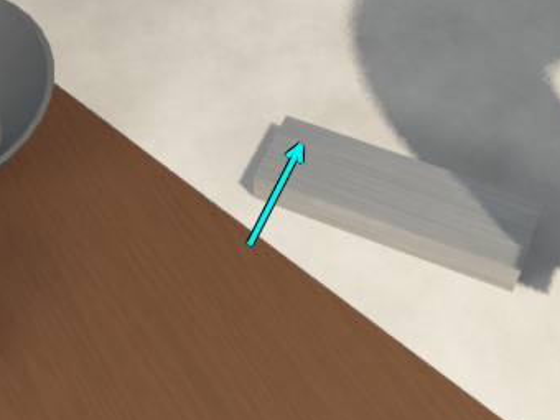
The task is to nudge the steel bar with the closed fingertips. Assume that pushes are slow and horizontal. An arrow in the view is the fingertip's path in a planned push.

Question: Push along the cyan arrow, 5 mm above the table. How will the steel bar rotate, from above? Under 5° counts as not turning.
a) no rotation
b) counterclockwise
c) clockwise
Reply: c
